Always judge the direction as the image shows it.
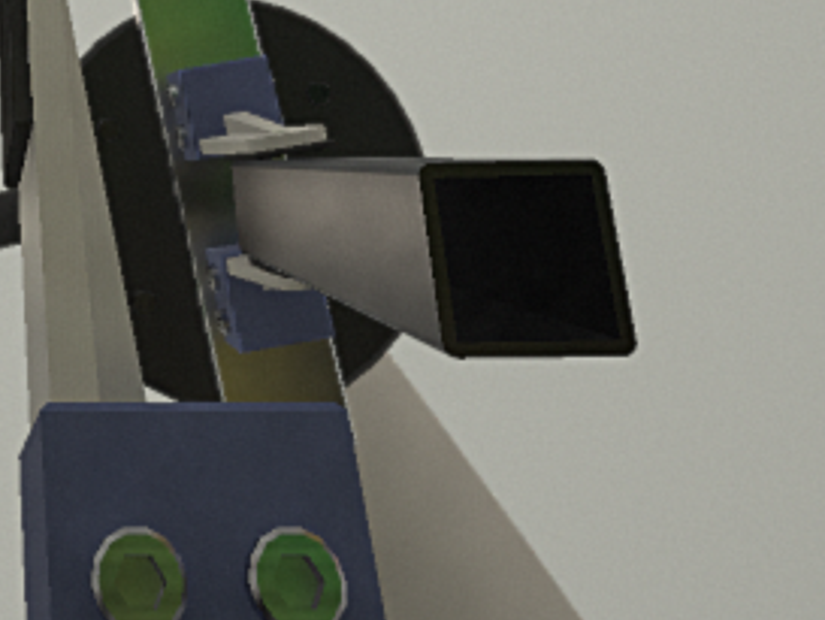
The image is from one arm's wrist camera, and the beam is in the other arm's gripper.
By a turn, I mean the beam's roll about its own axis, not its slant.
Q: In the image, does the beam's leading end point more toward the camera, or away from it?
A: Toward

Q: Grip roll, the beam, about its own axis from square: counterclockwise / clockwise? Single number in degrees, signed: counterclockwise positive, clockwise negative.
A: -8
